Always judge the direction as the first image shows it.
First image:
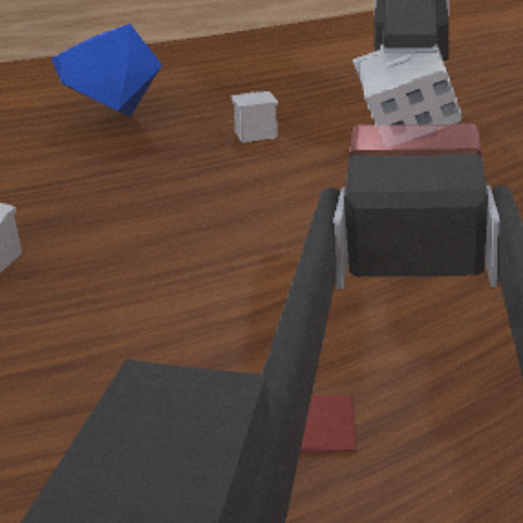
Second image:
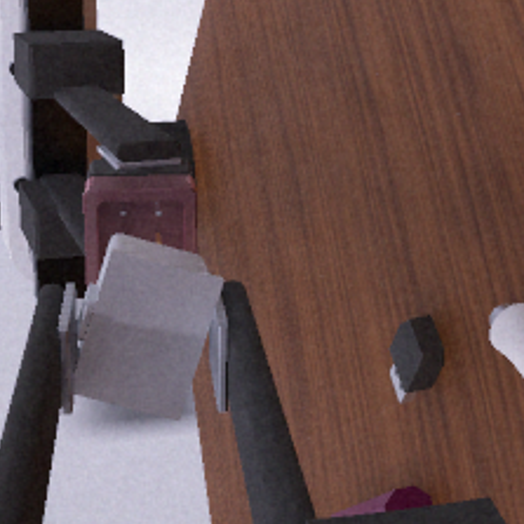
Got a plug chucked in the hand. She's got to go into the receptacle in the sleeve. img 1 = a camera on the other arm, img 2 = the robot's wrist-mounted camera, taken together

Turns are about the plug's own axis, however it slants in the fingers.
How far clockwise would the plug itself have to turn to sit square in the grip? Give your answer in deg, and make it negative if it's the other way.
17
